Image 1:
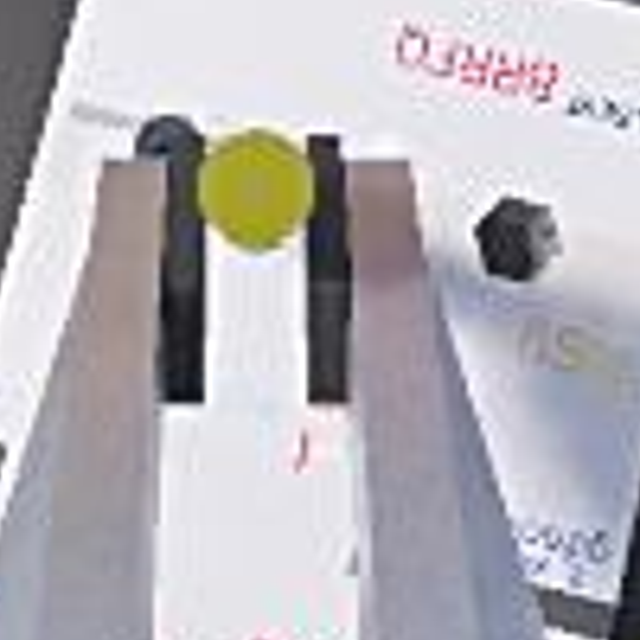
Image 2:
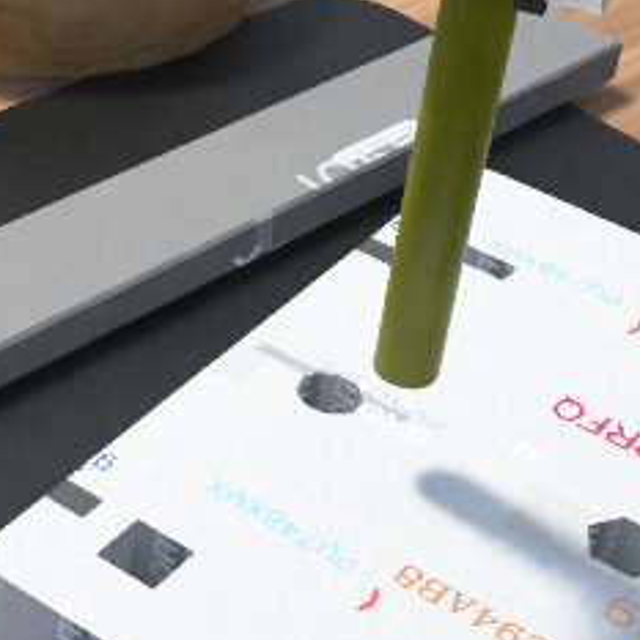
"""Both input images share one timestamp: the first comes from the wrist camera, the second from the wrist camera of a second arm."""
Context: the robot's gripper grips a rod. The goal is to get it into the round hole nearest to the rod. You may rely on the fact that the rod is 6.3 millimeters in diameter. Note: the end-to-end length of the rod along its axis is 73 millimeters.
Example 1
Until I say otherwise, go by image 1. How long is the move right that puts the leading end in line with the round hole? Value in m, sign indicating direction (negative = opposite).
-0.0077
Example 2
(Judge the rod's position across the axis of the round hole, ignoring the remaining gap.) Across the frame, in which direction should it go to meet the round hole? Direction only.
left
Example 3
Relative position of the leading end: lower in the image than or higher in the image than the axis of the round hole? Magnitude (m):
0.0073 m lower
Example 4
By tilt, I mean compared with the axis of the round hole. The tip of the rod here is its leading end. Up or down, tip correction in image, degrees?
Down 5°
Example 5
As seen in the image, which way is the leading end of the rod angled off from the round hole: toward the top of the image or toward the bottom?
top
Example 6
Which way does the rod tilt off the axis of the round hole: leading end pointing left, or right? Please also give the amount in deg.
1 degree right
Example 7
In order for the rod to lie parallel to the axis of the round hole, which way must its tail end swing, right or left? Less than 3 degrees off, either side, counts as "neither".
neither
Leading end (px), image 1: [255, 218]
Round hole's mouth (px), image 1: [169, 150]
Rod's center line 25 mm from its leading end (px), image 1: [255, 210]
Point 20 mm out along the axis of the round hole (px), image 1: [163, 118]
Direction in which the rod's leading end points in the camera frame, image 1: [0.00, 0.14, 0.99]
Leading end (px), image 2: [406, 366]
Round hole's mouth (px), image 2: [330, 392]
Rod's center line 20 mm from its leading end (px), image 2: [440, 197]
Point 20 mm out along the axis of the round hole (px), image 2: [364, 230]
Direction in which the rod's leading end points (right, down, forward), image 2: [-0.02, 0.77, 0.64]
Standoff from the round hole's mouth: 0.0116 m
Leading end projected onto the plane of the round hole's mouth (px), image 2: [384, 459]
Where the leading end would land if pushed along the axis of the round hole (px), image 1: [254, 231]
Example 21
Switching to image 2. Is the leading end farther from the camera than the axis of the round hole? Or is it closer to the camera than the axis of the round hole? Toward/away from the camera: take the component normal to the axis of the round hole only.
Closer
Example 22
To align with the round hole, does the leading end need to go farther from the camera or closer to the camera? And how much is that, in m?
0.0084 m farther
